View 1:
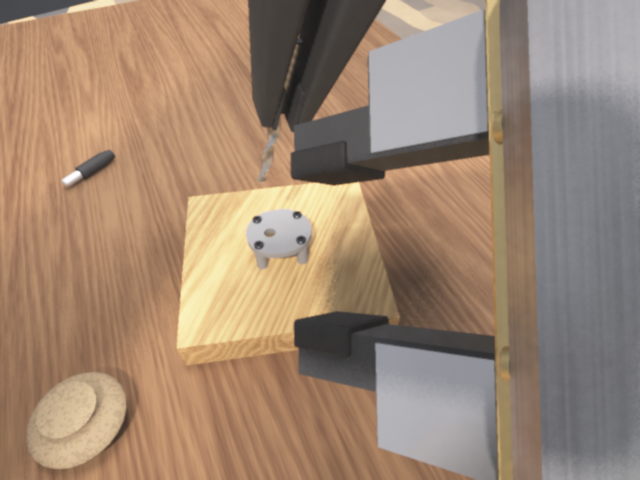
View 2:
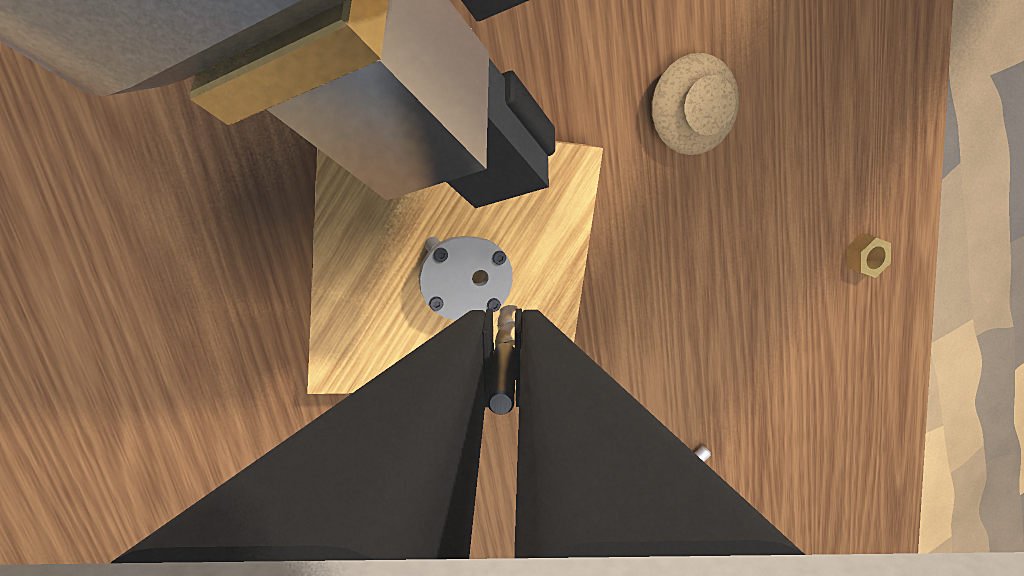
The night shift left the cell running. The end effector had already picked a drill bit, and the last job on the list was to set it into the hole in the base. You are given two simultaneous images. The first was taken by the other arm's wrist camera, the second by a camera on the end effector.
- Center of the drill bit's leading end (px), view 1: [261, 179]
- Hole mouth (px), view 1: [269, 232]
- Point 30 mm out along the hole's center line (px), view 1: [261, 182]
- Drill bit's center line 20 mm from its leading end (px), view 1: [271, 137]
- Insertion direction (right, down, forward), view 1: [0.02, 0.65, 0.76]
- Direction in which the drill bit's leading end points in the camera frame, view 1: [-0.28, 0.68, 0.68]
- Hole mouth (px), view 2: [480, 278]
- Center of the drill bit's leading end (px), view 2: [508, 309]
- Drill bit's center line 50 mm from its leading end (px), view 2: [501, 390]
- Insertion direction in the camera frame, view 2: [-0.31, -0.27, 0.91]
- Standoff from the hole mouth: 31.1 mm
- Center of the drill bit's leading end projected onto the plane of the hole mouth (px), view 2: [480, 278]
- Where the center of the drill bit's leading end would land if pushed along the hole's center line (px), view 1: [269, 232]
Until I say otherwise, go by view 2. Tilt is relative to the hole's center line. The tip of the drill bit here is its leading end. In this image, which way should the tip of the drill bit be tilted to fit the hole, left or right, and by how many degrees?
Left, 18 degrees
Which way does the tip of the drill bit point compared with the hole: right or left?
Right
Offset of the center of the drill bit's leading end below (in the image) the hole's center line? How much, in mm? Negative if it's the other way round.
0.0
